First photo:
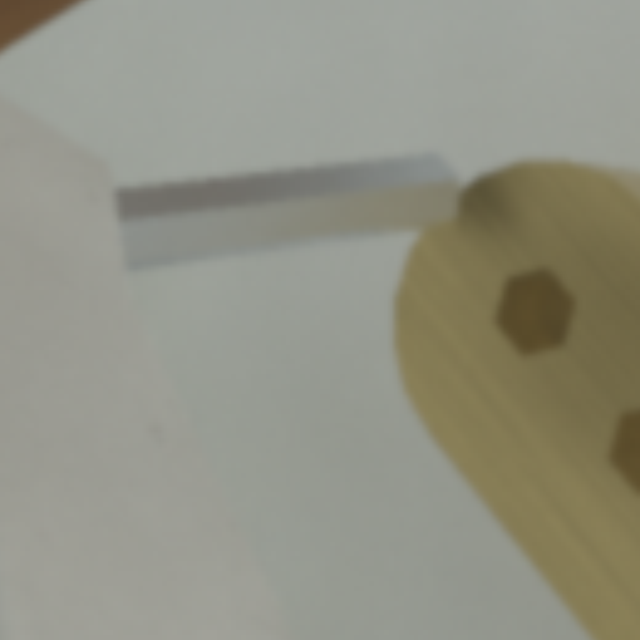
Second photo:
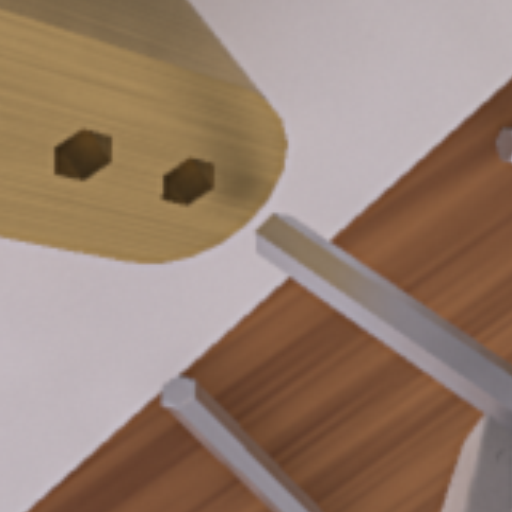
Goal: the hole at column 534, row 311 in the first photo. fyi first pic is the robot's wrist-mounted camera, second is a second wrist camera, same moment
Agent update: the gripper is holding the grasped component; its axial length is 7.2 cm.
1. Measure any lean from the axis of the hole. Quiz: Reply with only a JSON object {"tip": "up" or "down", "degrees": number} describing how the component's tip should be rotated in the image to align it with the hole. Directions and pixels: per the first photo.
{"tip": "down", "degrees": 9}
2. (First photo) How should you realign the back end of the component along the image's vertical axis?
Tilt it up
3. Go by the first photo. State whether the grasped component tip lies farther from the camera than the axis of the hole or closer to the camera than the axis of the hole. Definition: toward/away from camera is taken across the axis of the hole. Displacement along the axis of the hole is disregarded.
Farther
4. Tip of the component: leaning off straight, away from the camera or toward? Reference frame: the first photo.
Toward
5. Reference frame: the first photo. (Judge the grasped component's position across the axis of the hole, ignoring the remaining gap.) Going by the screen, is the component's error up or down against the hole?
The error is up on the screen.
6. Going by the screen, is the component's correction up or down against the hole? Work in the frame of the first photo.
The correction is down on the screen.
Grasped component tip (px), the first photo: (436, 190)
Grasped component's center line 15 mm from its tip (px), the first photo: (260, 212)
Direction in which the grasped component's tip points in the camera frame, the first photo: [0.74, -0.10, 0.66]
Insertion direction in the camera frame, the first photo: [0.59, 0.04, 0.81]
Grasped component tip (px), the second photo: (272, 233)
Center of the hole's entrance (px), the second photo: (188, 182)
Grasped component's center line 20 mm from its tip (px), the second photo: (414, 331)
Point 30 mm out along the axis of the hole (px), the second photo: (354, 410)
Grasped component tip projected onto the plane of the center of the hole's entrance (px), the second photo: (256, 211)
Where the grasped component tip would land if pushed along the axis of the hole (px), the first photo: (461, 193)
